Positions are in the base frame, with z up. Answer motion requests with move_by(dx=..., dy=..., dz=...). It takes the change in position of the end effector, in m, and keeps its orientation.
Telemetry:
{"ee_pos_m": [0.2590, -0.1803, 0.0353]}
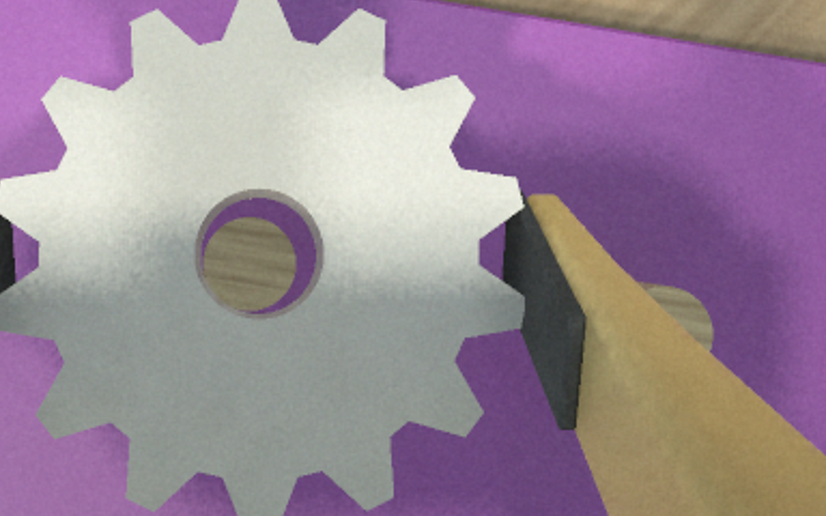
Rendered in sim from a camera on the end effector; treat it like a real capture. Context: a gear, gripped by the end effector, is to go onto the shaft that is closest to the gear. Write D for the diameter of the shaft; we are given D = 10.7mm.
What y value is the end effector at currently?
-0.1803 m
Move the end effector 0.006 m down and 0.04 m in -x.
move_by(dx=-0.0400, dy=0.0000, dz=-0.0060)
